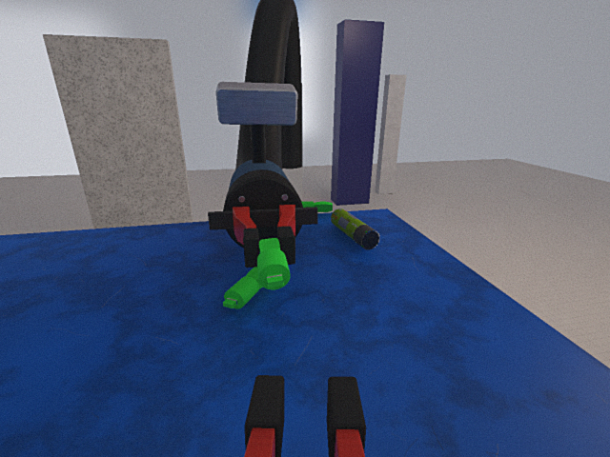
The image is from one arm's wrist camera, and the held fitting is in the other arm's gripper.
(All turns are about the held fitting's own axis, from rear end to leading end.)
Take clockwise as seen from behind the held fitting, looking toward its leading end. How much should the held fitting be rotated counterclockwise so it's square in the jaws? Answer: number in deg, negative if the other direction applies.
5
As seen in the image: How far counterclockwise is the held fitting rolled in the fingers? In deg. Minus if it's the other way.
5
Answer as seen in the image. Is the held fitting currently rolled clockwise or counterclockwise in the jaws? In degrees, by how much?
5° counterclockwise
